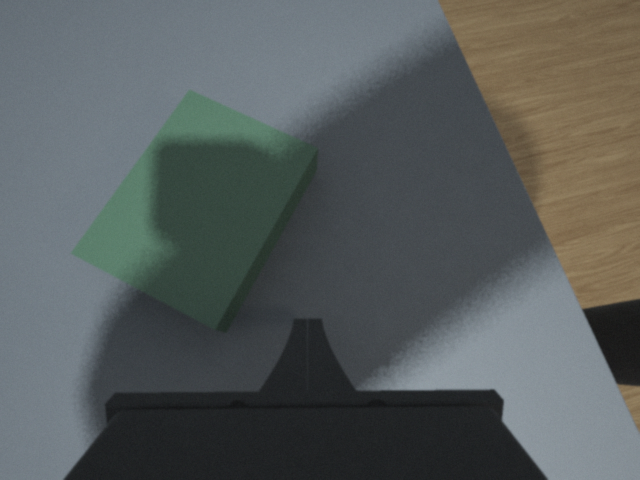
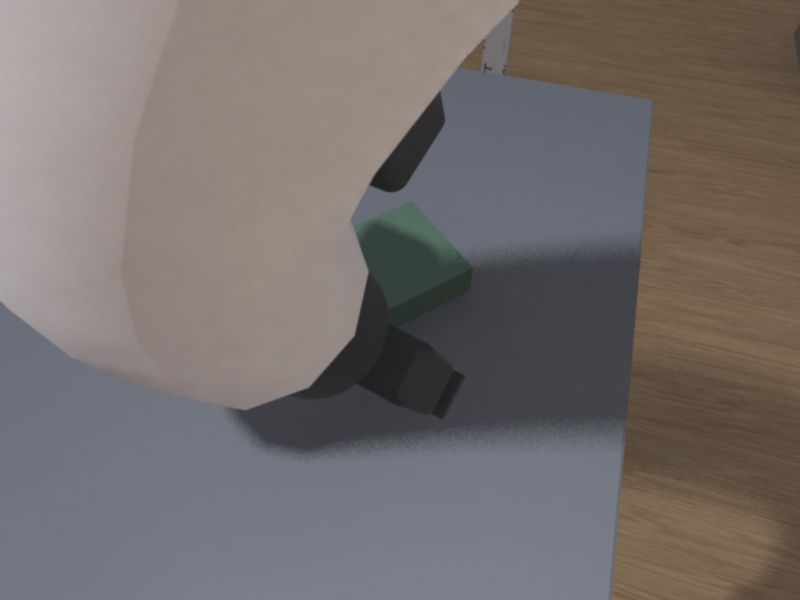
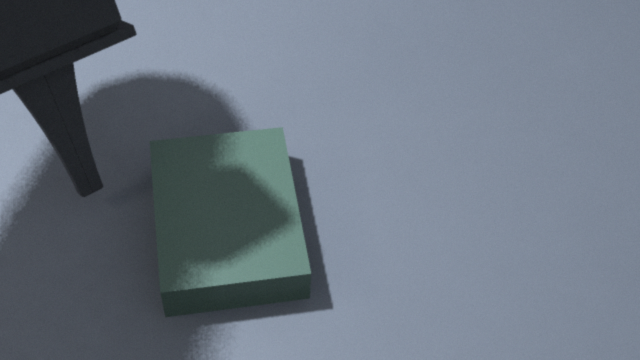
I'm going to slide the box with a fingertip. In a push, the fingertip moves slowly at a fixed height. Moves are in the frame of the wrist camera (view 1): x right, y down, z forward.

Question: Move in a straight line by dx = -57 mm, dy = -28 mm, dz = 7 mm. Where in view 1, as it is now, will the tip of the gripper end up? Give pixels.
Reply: [184, 260]

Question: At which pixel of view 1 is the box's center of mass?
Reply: [207, 207]

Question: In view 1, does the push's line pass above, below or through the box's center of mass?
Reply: Below it

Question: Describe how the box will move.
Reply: It slides, and turns clockwise by about 30° (seen from above).
